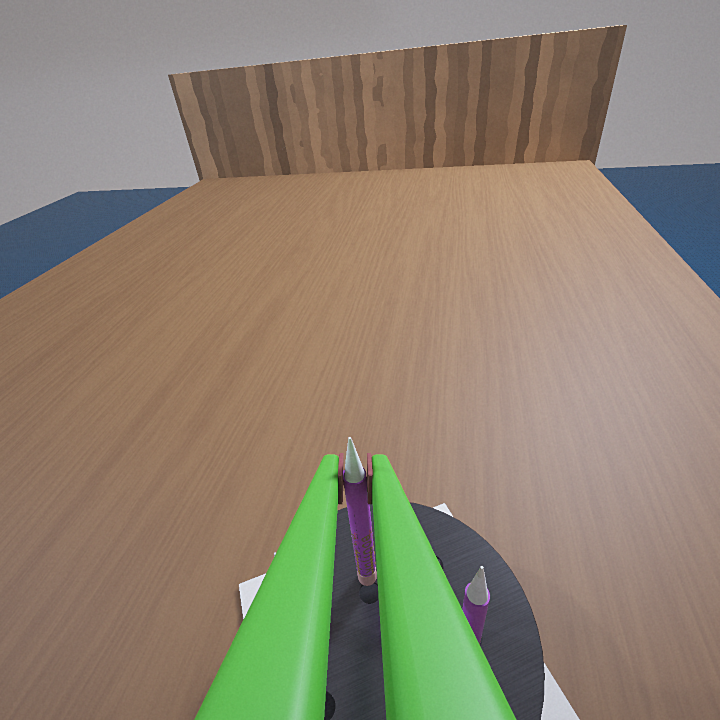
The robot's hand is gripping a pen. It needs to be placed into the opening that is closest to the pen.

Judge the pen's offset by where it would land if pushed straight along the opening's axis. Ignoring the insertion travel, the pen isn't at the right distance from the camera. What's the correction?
Bring it closer to the camera.
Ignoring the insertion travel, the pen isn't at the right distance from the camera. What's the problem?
It's too far from the camera.
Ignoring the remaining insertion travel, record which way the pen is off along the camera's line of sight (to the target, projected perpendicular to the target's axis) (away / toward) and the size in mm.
Away, 6.6 mm
